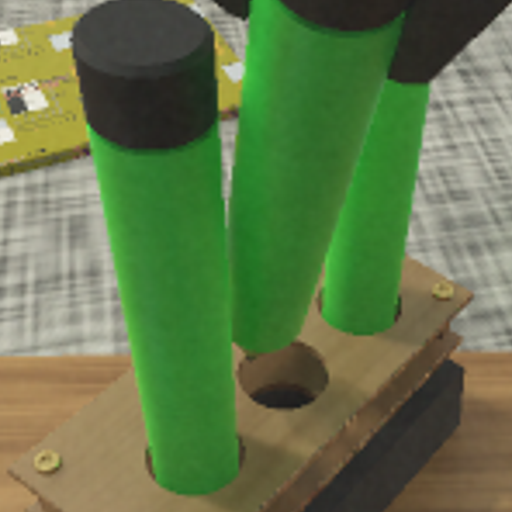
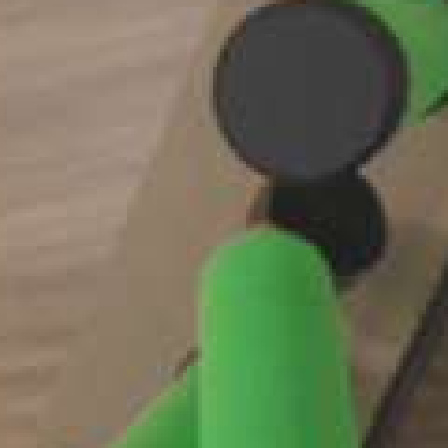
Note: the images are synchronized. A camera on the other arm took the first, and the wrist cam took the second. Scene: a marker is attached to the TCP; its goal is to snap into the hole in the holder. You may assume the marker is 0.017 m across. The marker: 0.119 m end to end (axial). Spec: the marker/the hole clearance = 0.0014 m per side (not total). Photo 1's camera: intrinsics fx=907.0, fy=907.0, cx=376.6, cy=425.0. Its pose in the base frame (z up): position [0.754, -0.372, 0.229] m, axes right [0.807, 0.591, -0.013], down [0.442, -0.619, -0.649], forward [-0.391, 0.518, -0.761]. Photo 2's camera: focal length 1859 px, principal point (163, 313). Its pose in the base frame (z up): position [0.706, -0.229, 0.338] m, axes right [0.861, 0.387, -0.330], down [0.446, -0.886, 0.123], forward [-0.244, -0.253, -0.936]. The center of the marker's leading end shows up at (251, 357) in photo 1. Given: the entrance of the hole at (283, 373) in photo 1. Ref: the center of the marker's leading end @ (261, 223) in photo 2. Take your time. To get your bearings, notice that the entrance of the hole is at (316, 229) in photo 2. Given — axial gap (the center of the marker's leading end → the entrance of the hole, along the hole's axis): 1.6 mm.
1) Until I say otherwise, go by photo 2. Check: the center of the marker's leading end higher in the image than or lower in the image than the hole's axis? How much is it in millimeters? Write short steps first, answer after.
Leading end at (261, 223), hole at (316, 229)
Gap along the axis ≈ 1.6 mm
Pushed straight in, it lands at (263, 221)
Its miss has a component of 6.6 px up in the image
Scale that way ≈ 7.11 px/mm
Offset = 6.6 / 7.11 = 0.9 mm
=> higher, 0.9 mm
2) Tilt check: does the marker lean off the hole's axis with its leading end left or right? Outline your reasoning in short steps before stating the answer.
Leading end at (261, 223)
50 mm back along its center line: (274, 391)
If it were straight, that would be at (188, 281)
The difference has a component of 82.4 px right
At about 8.64 px/mm, that's 82.4 / 8.64 = 9.5 mm
Its rear end leans asin(9.5 / 50) = 11° that way, so its leading end points left
=> left
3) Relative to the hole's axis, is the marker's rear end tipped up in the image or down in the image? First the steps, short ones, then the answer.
Leading end at (261, 223)
50 mm back along its center line: (274, 391)
If it were straight, that would be at (188, 281)
The difference has a component of 110.3 px down in the image
At about 8.6 px/mm, that's 110.3 / 8.6 = 12.8 mm
Its rear end leans asin(12.8 / 50) = 15° that way, so its leading end points up in the image
=> down
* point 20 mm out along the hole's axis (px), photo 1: (284, 309)
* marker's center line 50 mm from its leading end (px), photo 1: (276, 240)
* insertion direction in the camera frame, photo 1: [-0.09, 0.59, 0.81]
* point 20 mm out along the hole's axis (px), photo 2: (295, 250)
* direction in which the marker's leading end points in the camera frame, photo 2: [0.02, -0.43, 0.90]
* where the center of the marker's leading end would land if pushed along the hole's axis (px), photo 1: (251, 362)
